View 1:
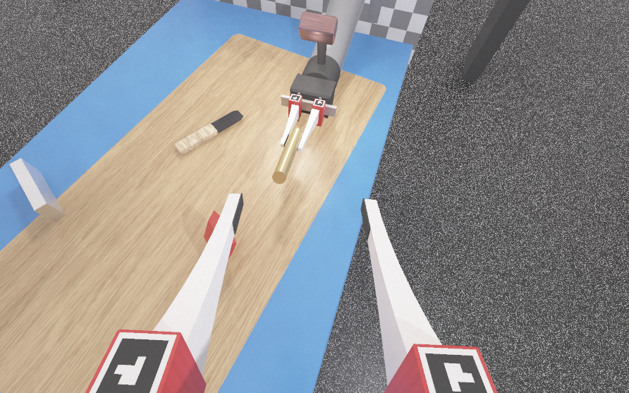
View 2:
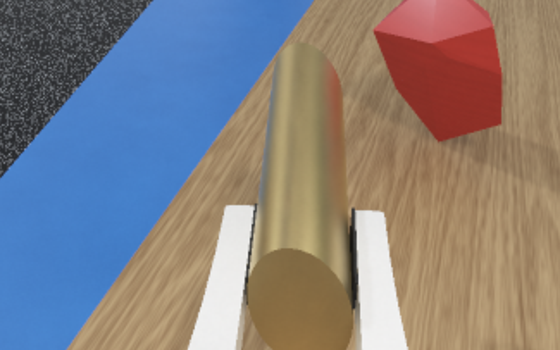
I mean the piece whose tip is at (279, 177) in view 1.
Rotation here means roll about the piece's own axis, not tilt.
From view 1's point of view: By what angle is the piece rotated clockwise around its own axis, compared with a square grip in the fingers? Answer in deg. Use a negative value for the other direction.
13.8
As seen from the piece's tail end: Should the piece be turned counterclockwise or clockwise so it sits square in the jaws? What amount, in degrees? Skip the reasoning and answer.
Clockwise, 13.8°
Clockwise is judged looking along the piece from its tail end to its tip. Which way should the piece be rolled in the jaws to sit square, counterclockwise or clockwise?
Clockwise
